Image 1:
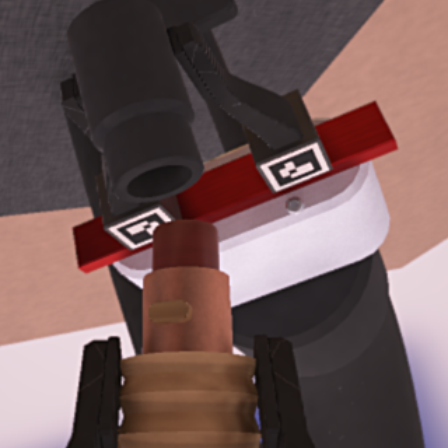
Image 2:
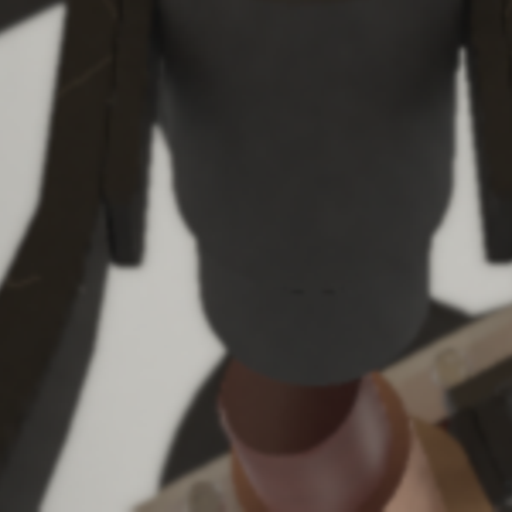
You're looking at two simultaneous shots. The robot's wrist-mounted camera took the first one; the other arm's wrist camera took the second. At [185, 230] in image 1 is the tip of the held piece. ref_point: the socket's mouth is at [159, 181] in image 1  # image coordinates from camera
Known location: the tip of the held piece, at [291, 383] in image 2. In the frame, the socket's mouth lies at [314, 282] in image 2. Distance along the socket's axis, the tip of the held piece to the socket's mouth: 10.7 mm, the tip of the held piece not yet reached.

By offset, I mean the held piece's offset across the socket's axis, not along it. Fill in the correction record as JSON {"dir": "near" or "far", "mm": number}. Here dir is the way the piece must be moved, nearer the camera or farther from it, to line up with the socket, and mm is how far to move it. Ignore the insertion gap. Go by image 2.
{"dir": "far", "mm": 1}
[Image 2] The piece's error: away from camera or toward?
Toward the camera.
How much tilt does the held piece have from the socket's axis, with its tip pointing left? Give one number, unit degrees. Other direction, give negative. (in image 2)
+15
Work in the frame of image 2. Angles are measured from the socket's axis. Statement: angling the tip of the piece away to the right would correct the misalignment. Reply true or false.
true
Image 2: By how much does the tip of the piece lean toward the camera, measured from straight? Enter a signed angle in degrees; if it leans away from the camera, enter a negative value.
4°
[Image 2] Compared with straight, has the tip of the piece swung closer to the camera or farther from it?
closer
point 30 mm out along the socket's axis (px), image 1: [204, 335]
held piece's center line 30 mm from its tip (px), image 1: [188, 403]
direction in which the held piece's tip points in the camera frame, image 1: [0.00, -0.90, 0.44]
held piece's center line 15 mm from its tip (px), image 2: [338, 487]
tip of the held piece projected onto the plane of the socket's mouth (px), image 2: [289, 289]
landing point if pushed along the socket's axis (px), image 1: [169, 179]
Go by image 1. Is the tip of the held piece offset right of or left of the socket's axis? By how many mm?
right, 2 mm
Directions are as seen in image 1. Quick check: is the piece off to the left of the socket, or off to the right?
It's off to the right.
